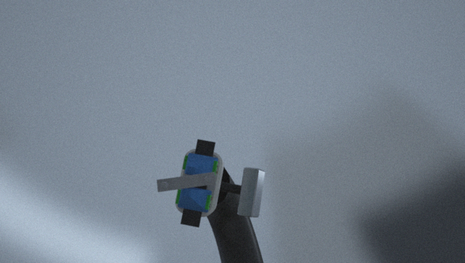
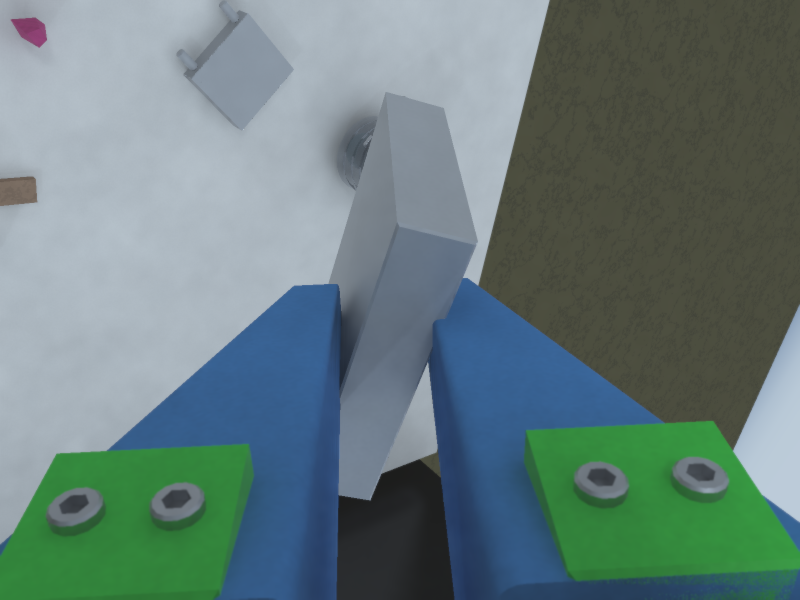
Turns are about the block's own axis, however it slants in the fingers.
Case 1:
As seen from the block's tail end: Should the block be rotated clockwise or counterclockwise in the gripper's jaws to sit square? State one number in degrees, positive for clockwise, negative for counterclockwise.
-18
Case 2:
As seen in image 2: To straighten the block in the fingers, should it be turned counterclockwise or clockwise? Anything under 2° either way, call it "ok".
counterclockwise
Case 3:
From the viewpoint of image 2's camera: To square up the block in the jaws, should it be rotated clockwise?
no
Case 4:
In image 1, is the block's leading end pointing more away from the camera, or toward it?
toward
